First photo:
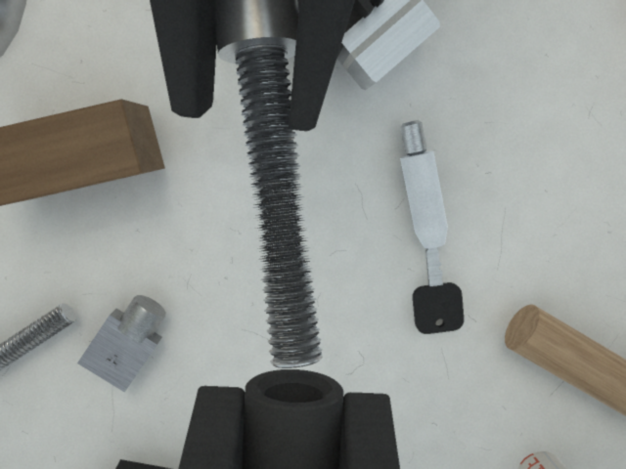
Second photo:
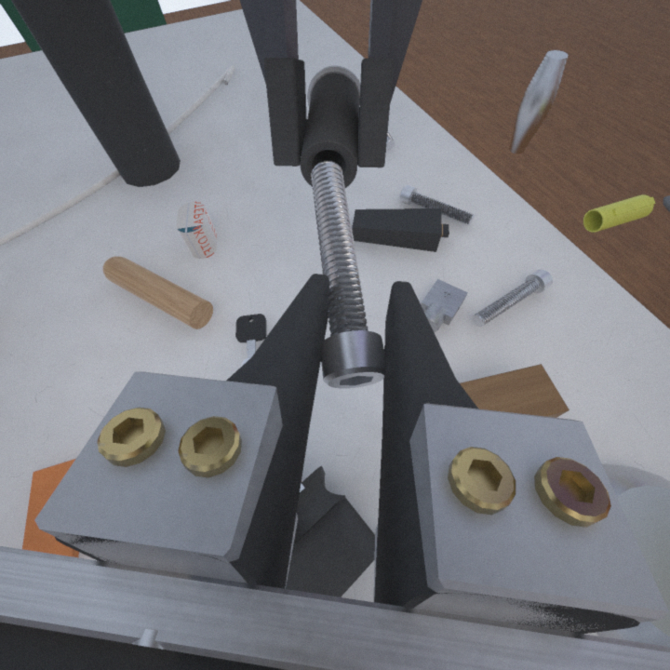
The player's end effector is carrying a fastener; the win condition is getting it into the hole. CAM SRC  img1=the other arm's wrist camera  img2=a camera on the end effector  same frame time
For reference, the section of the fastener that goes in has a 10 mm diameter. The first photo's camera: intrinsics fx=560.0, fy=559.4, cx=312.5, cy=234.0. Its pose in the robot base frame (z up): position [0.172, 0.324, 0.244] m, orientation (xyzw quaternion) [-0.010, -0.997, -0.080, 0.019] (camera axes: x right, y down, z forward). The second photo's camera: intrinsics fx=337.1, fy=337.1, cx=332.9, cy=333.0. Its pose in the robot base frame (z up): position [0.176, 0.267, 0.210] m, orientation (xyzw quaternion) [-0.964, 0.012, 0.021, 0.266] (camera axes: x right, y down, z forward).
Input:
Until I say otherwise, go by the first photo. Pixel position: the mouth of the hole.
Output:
(294, 386)
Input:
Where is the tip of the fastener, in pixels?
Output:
(296, 361)
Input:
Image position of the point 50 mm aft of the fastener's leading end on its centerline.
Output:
(265, 91)
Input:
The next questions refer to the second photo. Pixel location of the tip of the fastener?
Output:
(326, 173)
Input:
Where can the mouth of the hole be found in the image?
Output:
(328, 169)
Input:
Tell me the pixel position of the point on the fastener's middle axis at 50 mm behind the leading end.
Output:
(347, 316)
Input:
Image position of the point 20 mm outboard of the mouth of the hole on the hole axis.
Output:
(324, 211)
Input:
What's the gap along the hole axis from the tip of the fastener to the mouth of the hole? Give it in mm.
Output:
5.9 mm
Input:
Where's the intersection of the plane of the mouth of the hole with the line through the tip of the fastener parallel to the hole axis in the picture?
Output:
(327, 161)
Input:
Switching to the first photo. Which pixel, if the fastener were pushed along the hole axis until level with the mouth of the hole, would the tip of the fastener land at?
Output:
(295, 392)
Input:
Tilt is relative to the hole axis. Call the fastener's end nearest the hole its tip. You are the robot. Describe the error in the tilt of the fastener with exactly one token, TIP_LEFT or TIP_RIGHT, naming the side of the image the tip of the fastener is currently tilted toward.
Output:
TIP_RIGHT
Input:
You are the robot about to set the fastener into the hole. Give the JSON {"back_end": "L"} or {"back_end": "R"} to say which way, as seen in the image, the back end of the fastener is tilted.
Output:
{"back_end": "L"}
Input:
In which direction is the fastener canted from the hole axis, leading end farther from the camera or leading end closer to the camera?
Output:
Closer
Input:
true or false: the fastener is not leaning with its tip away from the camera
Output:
true
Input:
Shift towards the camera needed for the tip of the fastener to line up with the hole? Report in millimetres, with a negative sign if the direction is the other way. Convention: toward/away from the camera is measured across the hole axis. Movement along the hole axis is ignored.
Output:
-2.5
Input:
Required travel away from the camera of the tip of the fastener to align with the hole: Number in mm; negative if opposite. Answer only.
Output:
2.5
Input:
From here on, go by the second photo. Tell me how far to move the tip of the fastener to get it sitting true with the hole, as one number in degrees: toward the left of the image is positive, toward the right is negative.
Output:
-10°
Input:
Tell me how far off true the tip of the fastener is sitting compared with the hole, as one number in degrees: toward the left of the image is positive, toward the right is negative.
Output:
10°
